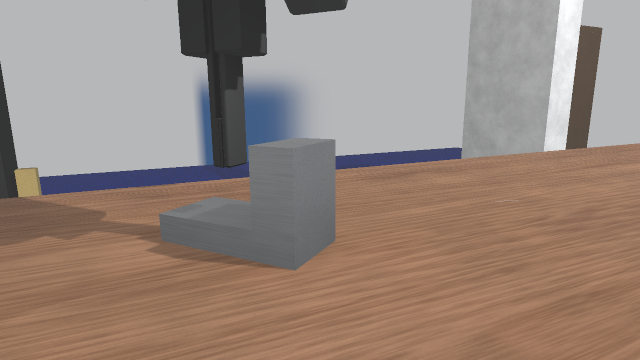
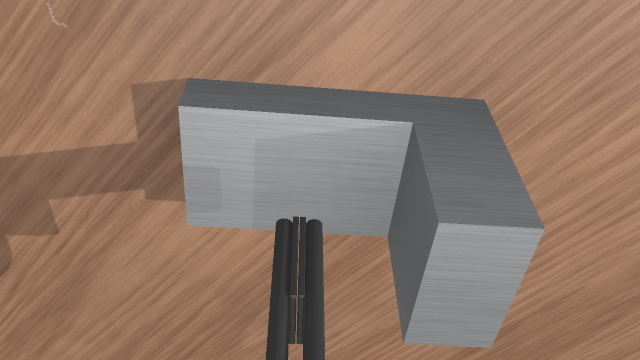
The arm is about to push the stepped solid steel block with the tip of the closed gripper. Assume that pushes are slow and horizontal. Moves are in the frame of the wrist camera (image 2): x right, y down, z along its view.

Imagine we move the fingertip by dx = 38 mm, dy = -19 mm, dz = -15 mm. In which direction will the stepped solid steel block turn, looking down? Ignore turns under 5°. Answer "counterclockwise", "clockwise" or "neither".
clockwise
